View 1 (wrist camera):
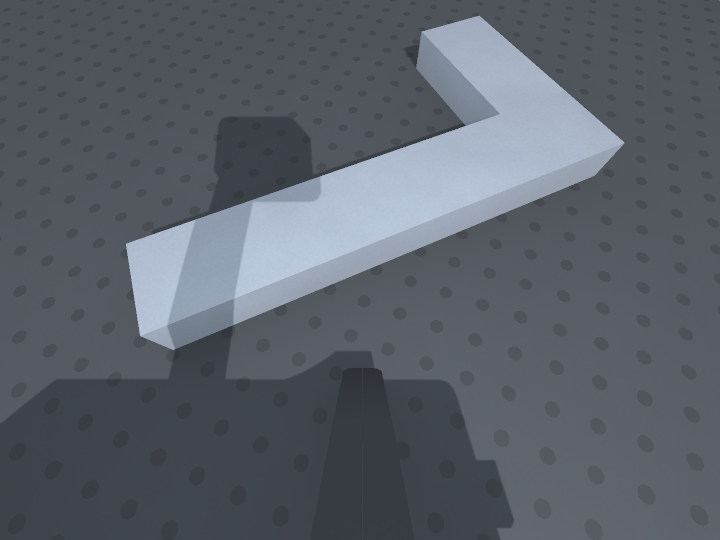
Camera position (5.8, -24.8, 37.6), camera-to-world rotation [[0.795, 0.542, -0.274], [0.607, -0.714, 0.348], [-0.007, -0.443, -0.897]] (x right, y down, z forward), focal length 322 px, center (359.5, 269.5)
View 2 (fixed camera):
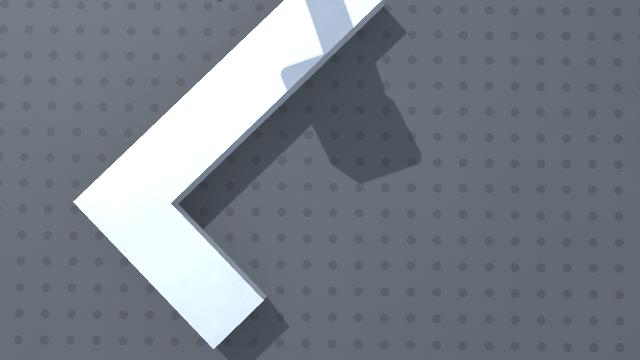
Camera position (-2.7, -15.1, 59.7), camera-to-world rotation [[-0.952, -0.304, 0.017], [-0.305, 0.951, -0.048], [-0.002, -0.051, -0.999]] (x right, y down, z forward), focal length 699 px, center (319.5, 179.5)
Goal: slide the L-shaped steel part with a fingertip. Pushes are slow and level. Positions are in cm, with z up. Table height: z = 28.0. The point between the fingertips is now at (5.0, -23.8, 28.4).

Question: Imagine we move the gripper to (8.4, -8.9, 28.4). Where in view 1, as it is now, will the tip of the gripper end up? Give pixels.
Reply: (651, 123)

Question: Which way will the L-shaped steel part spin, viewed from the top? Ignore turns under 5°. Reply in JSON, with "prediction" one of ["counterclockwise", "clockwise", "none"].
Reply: {"prediction": "none"}
